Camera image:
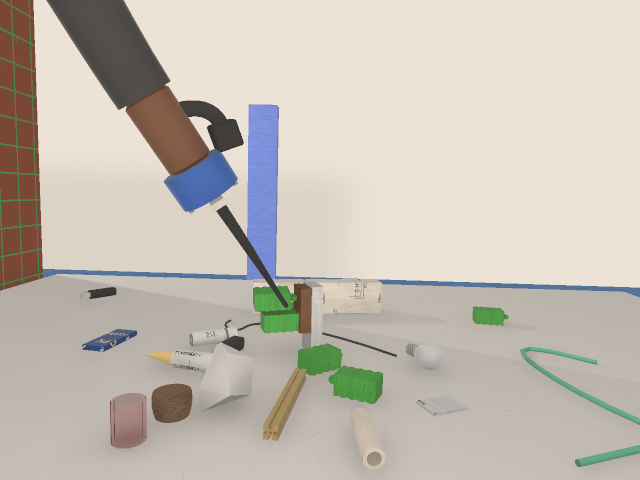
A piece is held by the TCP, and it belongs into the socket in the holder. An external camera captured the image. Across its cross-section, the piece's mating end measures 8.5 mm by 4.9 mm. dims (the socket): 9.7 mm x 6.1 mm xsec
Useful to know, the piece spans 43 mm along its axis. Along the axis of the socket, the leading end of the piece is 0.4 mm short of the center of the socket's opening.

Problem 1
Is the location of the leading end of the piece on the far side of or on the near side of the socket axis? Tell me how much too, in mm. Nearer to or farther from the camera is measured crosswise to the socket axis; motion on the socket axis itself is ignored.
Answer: Unclear from this view: somewhere between 5.0 mm to the near side and 11.0 mm to the far side. A closer look or another angle would help.
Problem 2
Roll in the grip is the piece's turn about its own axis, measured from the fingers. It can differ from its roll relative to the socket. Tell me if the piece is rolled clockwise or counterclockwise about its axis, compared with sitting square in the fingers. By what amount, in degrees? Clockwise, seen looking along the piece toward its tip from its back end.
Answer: Hard to tell from this view: probably between 38° clockwise and 18° counterclockwise. I'd look again from closer, or from another side.
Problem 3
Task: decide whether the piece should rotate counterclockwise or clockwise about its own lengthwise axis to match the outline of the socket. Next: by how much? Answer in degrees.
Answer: Hard to tell from this view: somewhere between 4° clockwise and 52° counterclockwise. A closer look or another angle would help.
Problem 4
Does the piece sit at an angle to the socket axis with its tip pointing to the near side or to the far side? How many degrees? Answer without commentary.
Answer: 5° to the near side
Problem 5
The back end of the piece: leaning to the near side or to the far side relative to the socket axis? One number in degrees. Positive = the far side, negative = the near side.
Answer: 5
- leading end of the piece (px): (296,297)
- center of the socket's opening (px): (296,296)
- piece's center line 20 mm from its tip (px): (276,298)
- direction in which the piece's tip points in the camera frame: [0.97, -0.02, 0.24]
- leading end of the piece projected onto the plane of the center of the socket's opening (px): (296,297)
